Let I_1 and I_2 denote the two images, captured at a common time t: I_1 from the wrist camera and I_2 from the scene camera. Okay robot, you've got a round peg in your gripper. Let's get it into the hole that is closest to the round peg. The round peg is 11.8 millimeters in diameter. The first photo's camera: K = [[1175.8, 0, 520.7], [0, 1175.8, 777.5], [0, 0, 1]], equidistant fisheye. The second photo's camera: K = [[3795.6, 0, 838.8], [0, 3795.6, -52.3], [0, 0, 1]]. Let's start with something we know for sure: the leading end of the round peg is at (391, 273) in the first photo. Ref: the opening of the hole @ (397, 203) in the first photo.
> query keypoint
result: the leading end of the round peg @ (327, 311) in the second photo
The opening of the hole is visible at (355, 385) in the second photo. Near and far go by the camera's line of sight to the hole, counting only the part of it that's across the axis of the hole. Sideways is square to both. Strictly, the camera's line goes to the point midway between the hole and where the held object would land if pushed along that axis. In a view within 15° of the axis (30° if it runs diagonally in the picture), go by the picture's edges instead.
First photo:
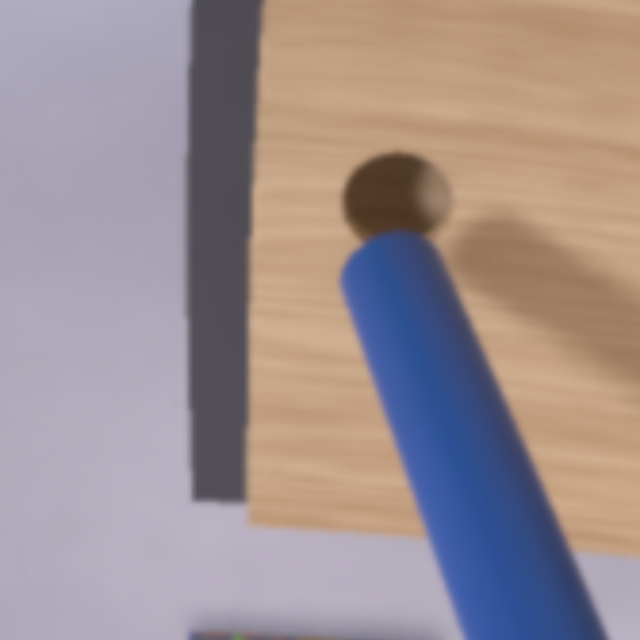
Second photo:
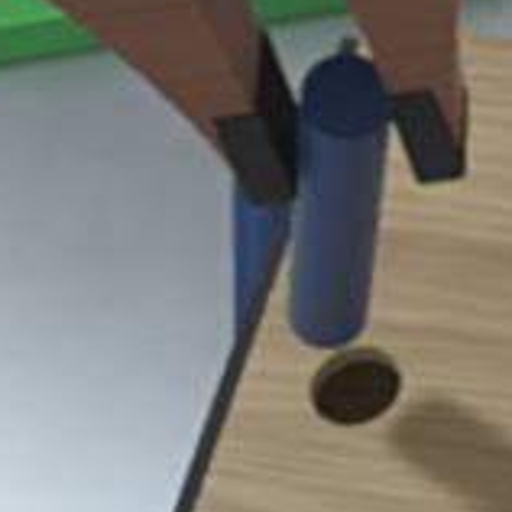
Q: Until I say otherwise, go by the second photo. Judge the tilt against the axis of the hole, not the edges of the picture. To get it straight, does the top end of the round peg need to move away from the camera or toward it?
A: Away
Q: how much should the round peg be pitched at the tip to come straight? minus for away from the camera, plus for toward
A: +20°
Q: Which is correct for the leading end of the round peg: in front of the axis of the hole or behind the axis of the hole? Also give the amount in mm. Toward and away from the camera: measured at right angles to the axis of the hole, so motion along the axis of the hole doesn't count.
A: In front, 0.3 mm
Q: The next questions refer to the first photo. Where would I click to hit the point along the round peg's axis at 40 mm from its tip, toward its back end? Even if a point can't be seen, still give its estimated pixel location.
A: (499, 545)
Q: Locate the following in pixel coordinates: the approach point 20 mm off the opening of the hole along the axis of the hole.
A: (390, 269)
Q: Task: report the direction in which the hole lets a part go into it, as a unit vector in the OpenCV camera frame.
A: [-0.05, -0.77, 0.64]
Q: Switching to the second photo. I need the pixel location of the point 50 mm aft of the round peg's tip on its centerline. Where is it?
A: (338, 192)
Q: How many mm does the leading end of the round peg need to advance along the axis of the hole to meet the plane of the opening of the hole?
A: 20.5 mm
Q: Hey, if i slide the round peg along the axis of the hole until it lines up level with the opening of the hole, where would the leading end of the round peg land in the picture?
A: (356, 387)
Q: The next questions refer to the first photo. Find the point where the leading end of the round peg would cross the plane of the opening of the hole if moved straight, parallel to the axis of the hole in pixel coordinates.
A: (398, 204)
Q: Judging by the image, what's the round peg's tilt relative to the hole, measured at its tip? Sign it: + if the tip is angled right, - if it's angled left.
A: -17°
